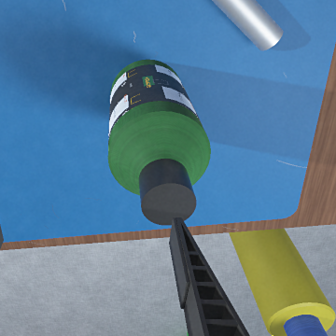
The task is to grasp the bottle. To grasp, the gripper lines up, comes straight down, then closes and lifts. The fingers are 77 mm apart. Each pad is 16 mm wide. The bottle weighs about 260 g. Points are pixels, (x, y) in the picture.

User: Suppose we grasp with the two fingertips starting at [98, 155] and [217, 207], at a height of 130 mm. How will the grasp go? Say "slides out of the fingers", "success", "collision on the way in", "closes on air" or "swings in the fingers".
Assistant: success
